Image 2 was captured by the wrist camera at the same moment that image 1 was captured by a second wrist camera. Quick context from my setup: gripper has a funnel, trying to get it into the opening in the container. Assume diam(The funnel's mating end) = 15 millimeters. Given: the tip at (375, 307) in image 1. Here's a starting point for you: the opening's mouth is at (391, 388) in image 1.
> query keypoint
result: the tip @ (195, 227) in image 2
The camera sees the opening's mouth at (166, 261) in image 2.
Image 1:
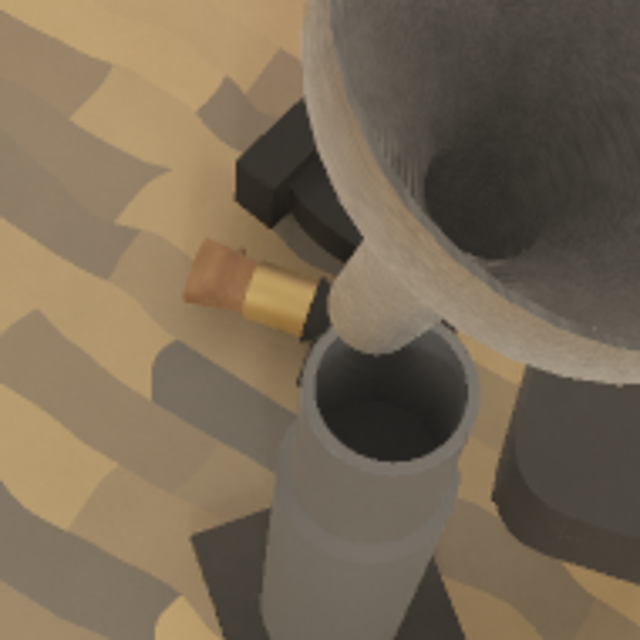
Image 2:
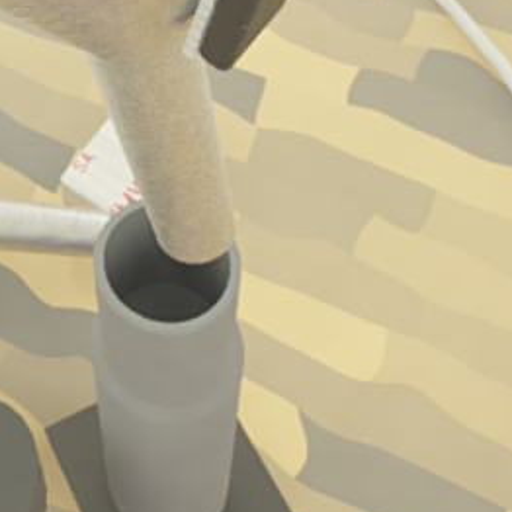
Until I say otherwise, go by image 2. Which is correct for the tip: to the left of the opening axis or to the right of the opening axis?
Right
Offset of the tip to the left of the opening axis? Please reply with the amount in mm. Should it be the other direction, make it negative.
-4.5
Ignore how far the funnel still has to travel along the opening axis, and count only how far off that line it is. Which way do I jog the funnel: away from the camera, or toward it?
away
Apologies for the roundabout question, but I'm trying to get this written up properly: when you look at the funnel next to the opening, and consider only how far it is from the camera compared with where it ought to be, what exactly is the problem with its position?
It's too close to the camera
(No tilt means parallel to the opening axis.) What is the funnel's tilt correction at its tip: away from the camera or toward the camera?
The tip needs 7° away from the camera.
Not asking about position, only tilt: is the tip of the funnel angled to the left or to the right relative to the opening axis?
Right
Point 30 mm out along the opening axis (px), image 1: (417, 296)
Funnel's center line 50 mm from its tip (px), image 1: (503, 180)
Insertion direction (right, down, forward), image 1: [-0.14, 0.46, 0.88]
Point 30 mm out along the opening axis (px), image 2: (166, 171)
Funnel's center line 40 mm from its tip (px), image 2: (143, 48)
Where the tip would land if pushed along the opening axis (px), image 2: (193, 279)
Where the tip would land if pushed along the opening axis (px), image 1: (362, 362)
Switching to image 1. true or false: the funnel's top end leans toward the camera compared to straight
true
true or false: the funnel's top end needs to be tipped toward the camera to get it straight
false
